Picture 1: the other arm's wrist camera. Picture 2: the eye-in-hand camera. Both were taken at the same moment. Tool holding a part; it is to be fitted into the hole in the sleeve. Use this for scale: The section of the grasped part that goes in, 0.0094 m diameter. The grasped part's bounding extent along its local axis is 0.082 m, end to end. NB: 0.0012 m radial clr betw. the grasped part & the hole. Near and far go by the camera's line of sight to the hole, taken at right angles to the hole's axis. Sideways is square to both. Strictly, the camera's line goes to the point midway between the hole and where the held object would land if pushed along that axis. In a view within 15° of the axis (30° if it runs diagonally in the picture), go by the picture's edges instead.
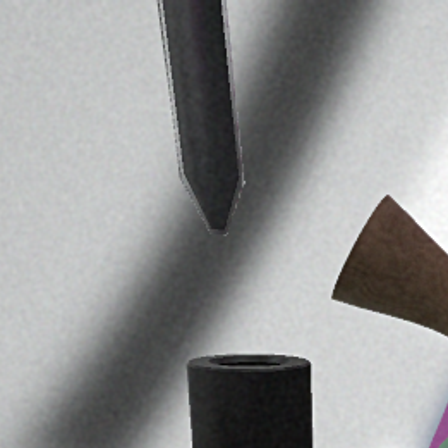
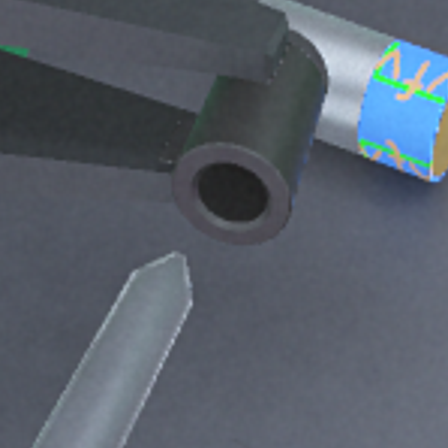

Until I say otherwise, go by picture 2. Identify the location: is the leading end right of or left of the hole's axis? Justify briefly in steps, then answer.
Leading end at (178, 258), hole at (231, 197)
Gap along the axis ≈ 21.5 mm
Pushed straight in, it lands at (210, 179)
Its miss has a component of 25.9 px left
Scale that way ≈ 6.26 px/mm
Offset = 25.9 / 6.26 = 4.1 mm
Answer: left
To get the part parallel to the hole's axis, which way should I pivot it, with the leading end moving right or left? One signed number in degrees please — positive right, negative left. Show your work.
Leading end at (178, 258)
30 mm back along its center line: (108, 390)
If it were straight, that would be at (121, 397)
The difference has a component of 14.6 px left
At about 8.03 px/mm, that's 14.6 / 8.03 = 1.8 mm
Its rear end leans asin(1.8 / 30) = 3° that way, so its leading end points right
Answer: -3
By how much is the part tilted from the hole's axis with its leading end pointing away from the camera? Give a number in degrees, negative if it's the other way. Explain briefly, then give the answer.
If it were straight, the part would be seen about 41° from end-on
It's seen about 41° from end-on
Its rear end leans 41 - 41 = 0°
Answer: 0
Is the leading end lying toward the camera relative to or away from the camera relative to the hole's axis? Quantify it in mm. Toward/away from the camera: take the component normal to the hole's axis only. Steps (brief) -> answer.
Picture 2: leading end at (178, 258), hole at (231, 197)
Picture 1: leading end at (218, 234), hole at (251, 360)
Let g be the gap along the axis, d the offset away from picture 2's camera, and s the offset to the right in picture 2
s ≈ -4.1 mm
In picture 2 it looks 11.6 mm out along the axis: 0.61 g + 0.8 d + 0.01 s = 11.6
In picture 1 it looks 21.0 mm out along the axis: 0.99 g - 0.09 d + 0.1 s = 21.0
Solving: g = 21.5 mm, d = -1.8 mm
Answer: 1.8 mm toward
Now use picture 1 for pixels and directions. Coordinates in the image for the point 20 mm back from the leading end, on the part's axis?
(203, 101)
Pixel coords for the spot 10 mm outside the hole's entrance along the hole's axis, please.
(248, 304)
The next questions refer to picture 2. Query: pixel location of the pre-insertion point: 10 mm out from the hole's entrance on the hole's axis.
(218, 232)
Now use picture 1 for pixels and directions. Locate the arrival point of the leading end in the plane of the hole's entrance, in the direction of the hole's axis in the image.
(225, 362)
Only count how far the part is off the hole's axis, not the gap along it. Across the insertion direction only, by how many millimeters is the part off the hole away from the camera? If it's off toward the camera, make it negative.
-1.9 mm
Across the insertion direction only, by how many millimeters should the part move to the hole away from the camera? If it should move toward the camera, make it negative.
+1.9 mm
